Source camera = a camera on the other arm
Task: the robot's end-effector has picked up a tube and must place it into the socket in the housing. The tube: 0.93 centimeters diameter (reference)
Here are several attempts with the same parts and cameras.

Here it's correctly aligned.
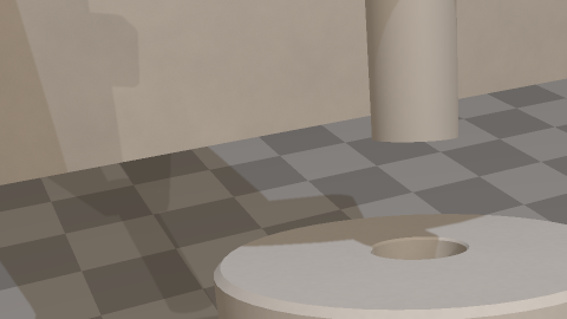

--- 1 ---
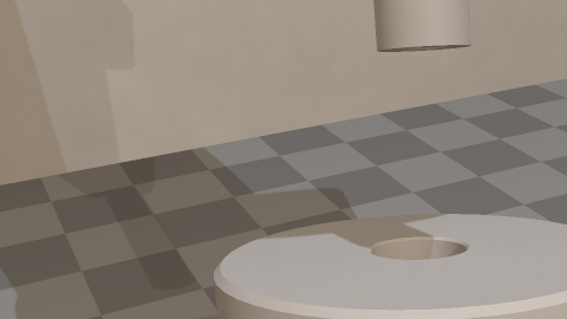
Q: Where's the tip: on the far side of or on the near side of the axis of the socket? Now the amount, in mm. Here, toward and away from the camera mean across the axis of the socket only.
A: Near side, 4.1 mm
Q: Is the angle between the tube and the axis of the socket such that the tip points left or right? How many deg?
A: Right, 1 degree
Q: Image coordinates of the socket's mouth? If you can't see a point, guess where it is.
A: (418, 247)
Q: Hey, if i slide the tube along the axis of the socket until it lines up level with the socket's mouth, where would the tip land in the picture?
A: (429, 255)
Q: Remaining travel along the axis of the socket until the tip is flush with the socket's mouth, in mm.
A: 20.8 mm

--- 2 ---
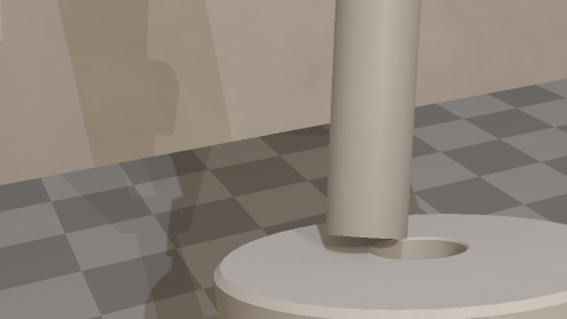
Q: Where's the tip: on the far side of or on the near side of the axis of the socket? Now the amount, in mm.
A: Far side, 2.1 mm
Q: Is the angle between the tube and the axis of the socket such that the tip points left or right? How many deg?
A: Left, 6 degrees
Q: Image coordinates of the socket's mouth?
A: (418, 247)
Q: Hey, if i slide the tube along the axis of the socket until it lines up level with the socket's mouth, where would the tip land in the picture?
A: (366, 245)
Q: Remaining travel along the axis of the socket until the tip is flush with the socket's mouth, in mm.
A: 1.1 mm

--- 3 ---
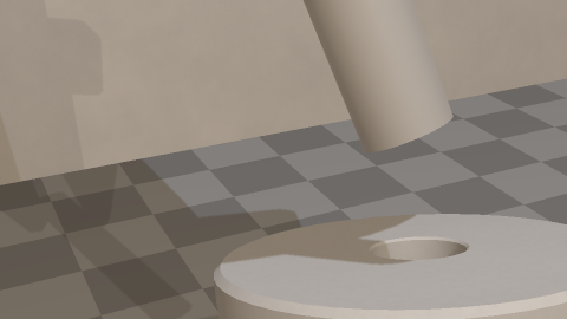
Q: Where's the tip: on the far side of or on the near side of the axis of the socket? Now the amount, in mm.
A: Near side, 7.6 mm
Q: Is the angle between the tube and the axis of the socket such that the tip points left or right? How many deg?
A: Right, 19 degrees
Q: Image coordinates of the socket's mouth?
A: (418, 247)
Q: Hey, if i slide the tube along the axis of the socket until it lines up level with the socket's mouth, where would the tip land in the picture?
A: (412, 264)
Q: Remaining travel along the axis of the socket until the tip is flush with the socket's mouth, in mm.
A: 13.1 mm

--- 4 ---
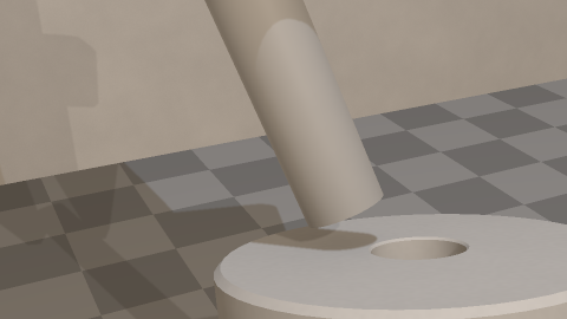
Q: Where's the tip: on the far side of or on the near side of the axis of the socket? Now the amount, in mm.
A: Far side, 3.5 mm
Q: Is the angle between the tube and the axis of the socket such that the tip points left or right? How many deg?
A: Right, 20 degrees
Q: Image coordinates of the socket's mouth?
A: (418, 247)
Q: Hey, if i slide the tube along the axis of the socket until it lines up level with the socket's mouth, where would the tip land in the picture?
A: (347, 243)
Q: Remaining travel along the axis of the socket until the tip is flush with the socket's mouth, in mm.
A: 3.9 mm

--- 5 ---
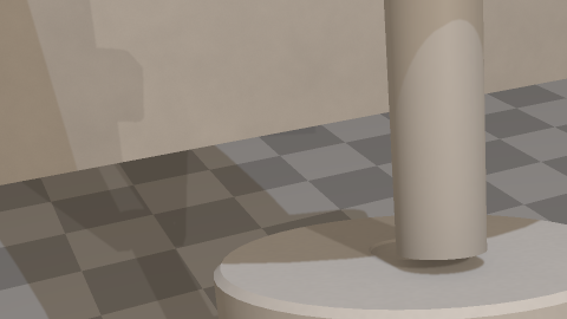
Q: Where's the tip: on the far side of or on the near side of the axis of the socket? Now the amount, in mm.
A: Near side, 7.8 mm
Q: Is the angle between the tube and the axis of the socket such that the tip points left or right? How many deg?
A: Right, 1 degree
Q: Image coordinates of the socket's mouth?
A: (418, 247)
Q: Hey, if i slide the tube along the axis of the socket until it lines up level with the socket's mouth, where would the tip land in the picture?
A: (441, 264)
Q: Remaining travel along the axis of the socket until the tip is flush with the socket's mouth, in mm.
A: 1.4 mm

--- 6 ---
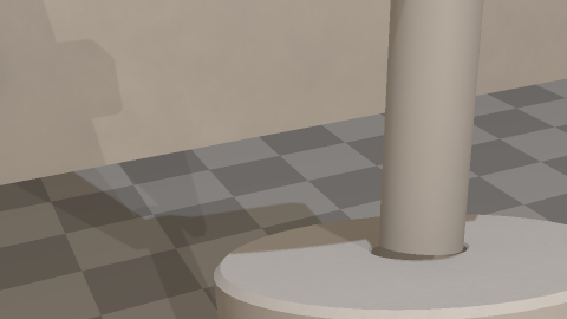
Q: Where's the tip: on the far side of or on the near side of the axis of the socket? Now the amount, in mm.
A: Near side, 1.8 mm
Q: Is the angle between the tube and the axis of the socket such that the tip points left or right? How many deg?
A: Left, 5 degrees
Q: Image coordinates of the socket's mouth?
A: (418, 247)
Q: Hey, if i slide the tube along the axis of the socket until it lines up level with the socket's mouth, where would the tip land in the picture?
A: (421, 251)
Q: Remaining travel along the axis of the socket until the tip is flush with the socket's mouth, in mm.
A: 0.6 mm

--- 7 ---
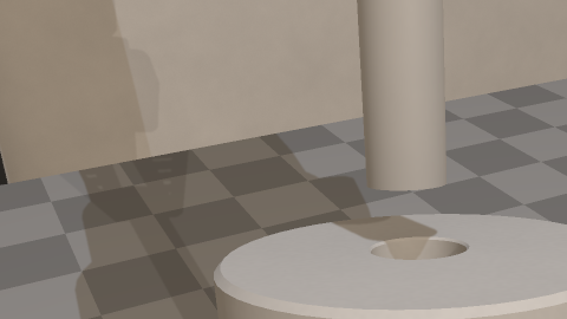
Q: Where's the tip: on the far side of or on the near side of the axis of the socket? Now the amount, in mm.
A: Far side, 5.6 mm
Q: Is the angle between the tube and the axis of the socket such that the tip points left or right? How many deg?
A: 0 degrees
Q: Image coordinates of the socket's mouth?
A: (418, 247)
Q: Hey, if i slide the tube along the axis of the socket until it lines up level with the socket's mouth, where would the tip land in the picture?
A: (408, 237)
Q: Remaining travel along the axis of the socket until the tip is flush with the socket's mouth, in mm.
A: 6.2 mm
